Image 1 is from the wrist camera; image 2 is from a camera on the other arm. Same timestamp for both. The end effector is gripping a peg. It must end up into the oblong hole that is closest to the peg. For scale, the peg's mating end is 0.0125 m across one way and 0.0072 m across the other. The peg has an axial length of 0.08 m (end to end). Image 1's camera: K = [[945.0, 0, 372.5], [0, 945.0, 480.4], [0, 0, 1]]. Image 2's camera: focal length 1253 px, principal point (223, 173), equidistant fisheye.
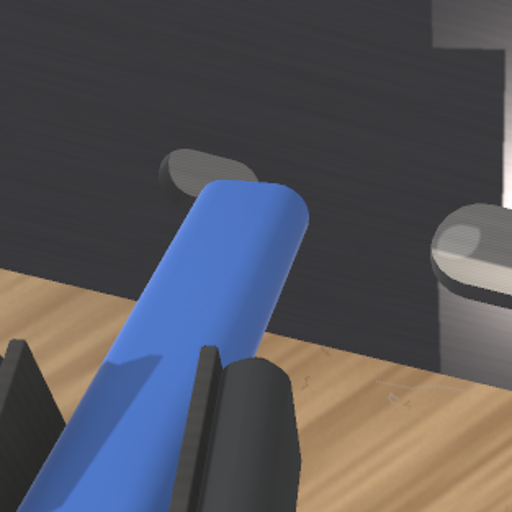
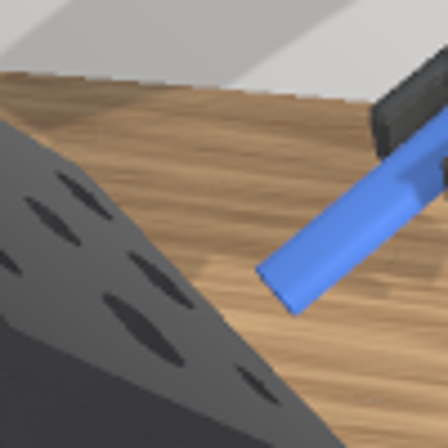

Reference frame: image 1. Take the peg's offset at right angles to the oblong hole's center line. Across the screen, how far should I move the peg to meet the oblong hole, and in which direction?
8.2 mm to the left
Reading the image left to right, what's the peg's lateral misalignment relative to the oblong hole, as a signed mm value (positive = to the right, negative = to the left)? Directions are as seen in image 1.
+8.2 mm
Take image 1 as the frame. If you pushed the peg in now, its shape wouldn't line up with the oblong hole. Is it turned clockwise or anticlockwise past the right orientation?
It's turned anticlockwise past it.
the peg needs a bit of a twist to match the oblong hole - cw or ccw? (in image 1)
cw
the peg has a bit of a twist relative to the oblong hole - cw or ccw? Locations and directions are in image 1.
ccw
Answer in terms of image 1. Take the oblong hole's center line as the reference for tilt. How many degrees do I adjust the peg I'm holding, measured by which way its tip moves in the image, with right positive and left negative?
-6.9°
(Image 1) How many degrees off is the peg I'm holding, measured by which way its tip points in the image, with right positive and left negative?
6.9°
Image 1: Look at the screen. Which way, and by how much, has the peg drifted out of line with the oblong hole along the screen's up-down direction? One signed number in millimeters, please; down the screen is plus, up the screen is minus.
-1.6 mm
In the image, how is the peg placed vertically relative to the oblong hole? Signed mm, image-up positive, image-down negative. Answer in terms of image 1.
+1.6 mm
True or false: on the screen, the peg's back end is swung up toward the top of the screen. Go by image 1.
False
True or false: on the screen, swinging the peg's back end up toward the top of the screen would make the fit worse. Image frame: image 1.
False
